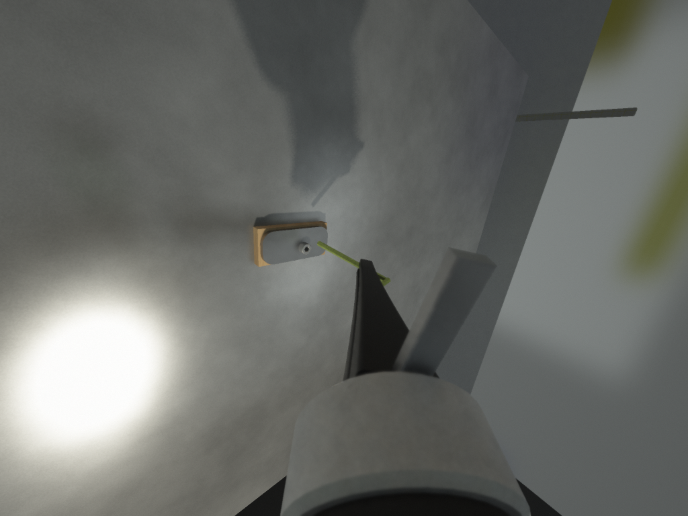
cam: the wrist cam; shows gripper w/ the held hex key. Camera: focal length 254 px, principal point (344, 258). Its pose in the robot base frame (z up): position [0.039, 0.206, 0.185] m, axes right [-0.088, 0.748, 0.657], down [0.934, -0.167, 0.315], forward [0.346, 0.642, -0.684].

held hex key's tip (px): (318, 242)
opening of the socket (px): (307, 249)
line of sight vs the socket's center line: 38.5°
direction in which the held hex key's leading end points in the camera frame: [-0.78, -0.44, 0.44]
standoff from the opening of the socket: 10.0 mm
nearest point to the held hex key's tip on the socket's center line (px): (313, 252)
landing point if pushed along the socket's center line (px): (311, 239)
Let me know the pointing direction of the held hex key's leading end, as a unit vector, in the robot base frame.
[-0.18, -0.23, -0.96]
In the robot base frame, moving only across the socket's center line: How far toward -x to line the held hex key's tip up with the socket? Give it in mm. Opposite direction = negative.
-7.8
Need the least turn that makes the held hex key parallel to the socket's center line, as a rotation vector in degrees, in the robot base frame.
[13, -11, 0]
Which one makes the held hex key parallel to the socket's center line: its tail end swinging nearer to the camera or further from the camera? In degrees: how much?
16.8° nearer
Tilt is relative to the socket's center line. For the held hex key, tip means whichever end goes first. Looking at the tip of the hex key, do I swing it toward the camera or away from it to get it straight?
Away
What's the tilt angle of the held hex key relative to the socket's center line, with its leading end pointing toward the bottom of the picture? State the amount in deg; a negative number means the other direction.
-2.9
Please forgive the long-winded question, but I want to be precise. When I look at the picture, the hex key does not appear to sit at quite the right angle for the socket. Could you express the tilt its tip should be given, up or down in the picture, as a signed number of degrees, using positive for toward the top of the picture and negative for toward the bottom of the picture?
-2.9°
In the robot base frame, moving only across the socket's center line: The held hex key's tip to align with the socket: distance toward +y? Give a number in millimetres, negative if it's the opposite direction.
-3.9
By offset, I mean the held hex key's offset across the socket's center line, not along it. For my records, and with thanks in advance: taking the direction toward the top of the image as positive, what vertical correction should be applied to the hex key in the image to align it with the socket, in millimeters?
-8.7 mm
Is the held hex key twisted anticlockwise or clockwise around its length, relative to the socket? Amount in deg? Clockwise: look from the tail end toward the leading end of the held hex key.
Unclear from this view: somewhere between 16.0° clockwise and 45.0° anticlockwise. I'd look again from closer, or from another side.
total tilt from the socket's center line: 17.0°
